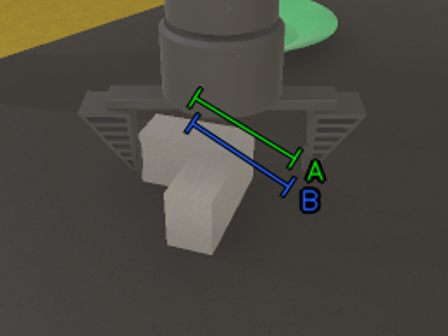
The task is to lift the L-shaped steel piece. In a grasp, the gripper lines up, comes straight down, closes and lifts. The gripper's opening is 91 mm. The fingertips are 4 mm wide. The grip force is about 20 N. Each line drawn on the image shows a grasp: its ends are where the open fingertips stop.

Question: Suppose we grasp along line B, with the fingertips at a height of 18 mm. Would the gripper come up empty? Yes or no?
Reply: Yes
